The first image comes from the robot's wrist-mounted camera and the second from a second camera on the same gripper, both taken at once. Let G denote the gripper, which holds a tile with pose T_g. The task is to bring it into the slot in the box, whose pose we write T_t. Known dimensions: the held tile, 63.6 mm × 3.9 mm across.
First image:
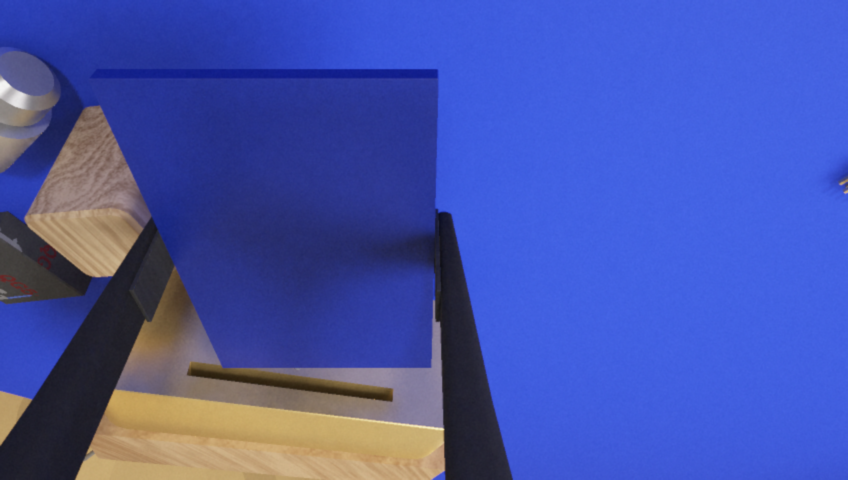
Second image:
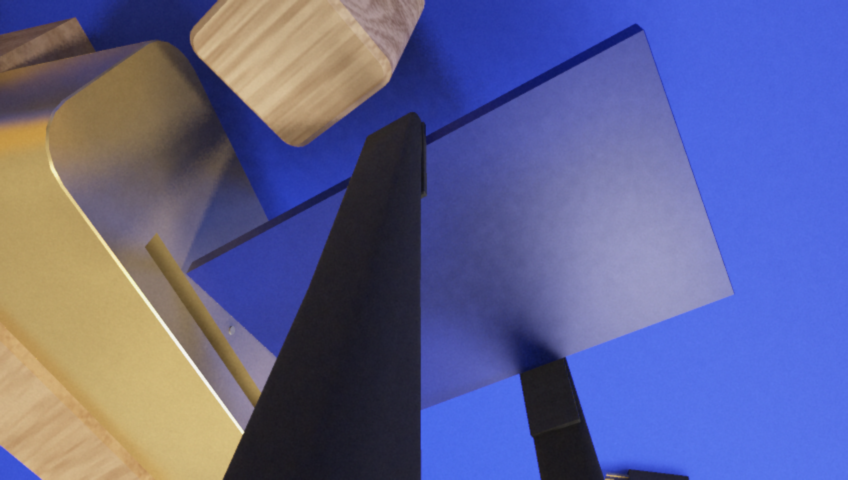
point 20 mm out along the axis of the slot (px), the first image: (303, 358)
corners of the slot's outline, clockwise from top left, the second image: (156, 232), (278, 419), (272, 434), (144, 247)
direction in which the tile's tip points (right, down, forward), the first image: [0.00, 0.70, 0.71]
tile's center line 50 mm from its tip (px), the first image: (303, 251)
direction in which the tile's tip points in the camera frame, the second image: [-0.86, 0.41, 0.30]
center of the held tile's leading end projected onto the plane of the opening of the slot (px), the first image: (322, 375)
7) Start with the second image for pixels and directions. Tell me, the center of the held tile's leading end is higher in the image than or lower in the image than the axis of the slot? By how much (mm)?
lower, 2.9 mm
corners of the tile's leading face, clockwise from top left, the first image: (226, 357), (431, 357), (431, 368), (222, 368)
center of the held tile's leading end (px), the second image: (283, 357)
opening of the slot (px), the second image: (222, 346)
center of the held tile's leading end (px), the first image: (328, 362)
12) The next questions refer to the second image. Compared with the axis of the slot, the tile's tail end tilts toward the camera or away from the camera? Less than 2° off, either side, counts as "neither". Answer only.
toward
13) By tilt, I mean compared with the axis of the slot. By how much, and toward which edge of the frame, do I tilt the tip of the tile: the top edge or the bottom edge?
19° toward the top edge
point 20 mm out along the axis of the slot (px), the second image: (300, 344)
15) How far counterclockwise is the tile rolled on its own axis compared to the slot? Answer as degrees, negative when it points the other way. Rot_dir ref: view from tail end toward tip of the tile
0
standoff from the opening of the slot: 11.2 mm
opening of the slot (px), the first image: (295, 382)
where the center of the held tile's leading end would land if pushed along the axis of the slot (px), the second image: (242, 358)
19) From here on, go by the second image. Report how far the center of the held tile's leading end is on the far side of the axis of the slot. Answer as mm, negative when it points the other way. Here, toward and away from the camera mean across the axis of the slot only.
8.4
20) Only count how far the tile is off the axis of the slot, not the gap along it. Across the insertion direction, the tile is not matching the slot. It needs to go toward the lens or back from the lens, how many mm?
Toward the lens, 8.4 mm.
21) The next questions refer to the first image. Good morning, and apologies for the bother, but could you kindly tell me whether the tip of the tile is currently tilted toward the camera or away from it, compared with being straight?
Toward
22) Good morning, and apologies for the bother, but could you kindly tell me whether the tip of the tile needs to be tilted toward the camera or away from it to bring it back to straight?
Away
